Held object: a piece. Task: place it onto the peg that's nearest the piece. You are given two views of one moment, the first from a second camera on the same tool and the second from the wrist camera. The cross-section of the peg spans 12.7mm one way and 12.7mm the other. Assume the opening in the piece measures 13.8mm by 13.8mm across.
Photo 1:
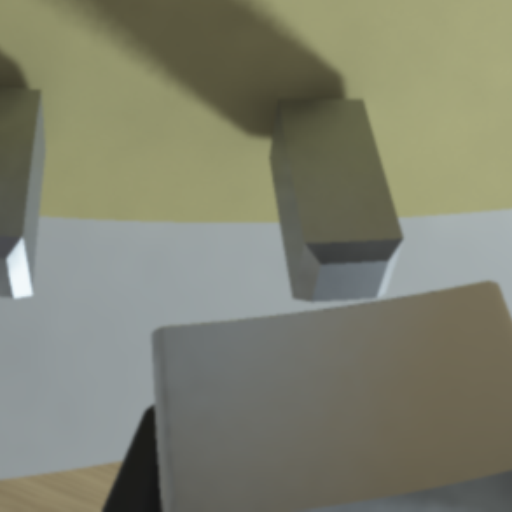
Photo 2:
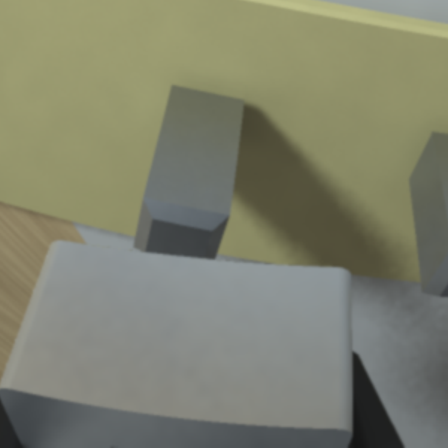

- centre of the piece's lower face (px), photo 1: (331, 384)
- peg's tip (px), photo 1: (349, 282)
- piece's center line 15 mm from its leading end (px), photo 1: (356, 498)
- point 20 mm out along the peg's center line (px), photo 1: (382, 416)
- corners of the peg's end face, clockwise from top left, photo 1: (320, 264), (389, 260), (376, 298), (311, 302)
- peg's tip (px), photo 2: (177, 242)
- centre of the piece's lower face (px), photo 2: (197, 333)
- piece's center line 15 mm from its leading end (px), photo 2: (181, 428)
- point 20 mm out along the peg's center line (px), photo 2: (154, 354)
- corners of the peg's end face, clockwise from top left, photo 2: (152, 218), (212, 231), (201, 264), (144, 252)
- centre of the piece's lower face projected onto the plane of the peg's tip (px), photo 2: (211, 249)
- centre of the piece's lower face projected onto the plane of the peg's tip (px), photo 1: (311, 283)
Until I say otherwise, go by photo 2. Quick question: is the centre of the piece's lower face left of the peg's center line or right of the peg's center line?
right
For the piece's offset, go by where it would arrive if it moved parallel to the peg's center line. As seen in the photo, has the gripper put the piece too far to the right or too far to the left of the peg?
It has put it too far to the right.
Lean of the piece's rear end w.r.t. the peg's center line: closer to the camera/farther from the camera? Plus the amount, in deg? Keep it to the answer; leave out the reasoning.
0°
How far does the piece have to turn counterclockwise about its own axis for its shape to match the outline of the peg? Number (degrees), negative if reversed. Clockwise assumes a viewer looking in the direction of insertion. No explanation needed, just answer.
-10
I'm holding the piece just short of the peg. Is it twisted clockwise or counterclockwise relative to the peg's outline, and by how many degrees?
Counterclockwise, 10 degrees.
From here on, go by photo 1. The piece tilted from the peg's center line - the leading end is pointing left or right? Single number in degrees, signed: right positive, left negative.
0
